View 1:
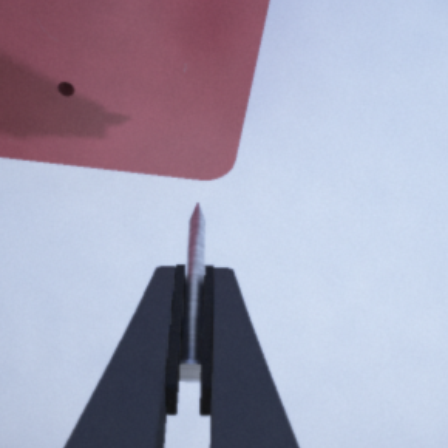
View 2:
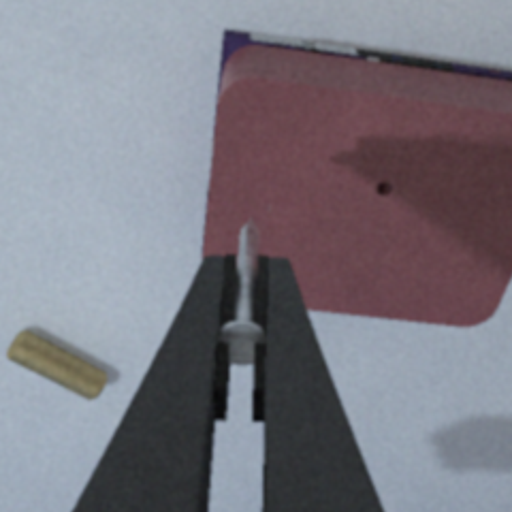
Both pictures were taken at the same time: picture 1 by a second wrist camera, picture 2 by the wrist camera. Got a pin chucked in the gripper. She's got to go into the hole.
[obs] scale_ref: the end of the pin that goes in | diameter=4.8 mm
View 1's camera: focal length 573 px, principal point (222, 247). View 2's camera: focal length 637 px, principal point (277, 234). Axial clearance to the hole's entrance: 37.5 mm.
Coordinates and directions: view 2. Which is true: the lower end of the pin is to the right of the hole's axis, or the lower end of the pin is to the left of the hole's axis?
left

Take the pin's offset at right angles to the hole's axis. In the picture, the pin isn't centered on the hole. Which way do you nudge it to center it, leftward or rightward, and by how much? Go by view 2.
Rightward, 40 mm
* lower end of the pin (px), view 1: (198, 202)
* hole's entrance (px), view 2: (384, 188)
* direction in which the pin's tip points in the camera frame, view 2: [0.00, -0.50, 0.87]
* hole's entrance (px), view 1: (66, 89)
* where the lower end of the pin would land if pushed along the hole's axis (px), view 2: (255, 154)
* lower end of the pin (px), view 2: (251, 219)

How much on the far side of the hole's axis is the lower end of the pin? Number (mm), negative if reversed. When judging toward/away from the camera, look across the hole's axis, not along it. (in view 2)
-18
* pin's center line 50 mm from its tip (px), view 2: (242, 338)
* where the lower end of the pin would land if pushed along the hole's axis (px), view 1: (202, 123)
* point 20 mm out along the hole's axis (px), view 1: (53, 128)

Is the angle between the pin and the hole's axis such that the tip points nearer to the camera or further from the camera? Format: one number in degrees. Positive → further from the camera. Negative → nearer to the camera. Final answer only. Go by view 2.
5

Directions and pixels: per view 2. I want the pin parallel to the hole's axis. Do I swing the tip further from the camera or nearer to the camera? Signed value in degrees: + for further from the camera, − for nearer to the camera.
-5
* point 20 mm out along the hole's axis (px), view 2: (393, 222)

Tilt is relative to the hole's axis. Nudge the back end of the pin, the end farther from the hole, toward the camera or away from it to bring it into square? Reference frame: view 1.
Toward the camera

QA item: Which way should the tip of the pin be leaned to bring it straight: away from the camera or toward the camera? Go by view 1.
The tip should be leaned 5° away from the camera.
